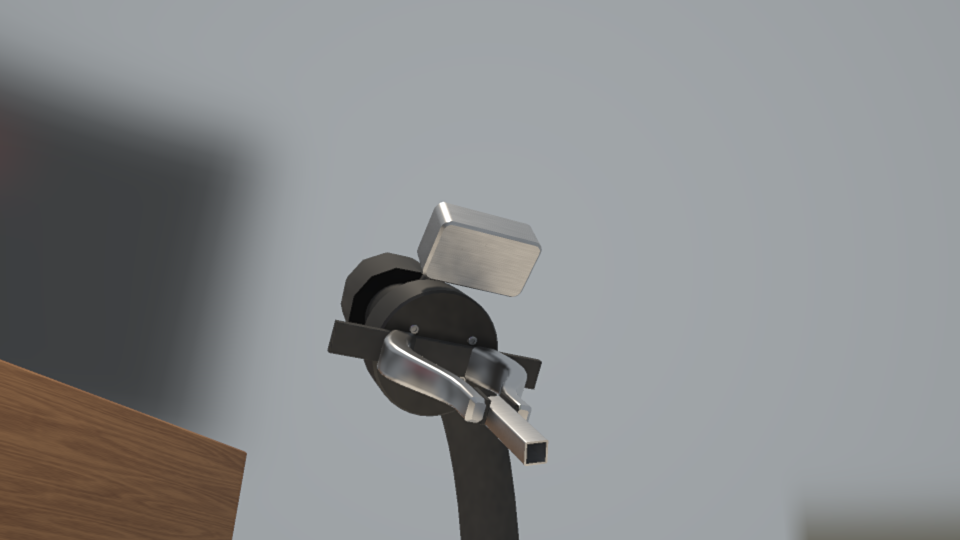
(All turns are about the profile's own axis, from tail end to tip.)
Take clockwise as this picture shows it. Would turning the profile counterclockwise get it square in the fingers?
no

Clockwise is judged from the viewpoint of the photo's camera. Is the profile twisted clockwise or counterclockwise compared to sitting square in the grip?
counterclockwise

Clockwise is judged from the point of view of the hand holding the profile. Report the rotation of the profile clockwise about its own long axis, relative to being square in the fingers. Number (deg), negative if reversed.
14
